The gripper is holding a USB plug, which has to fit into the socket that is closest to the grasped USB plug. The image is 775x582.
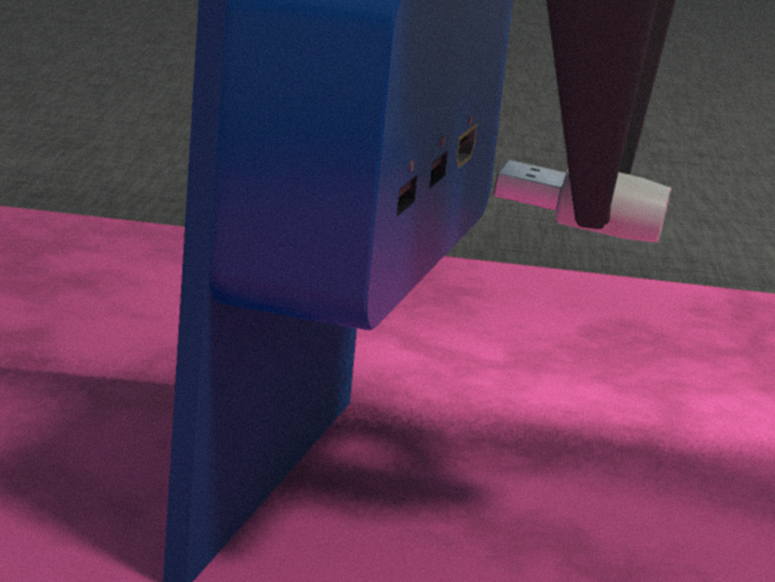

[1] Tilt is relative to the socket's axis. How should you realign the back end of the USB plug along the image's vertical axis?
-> Tilt it up

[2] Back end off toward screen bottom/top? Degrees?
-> Toward screen bottom, 4°

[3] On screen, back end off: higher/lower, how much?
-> Lower, 4°

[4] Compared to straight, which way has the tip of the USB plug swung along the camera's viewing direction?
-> Toward the camera

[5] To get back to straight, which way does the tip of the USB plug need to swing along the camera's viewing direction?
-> Away from the camera

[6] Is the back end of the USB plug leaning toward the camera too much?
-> No
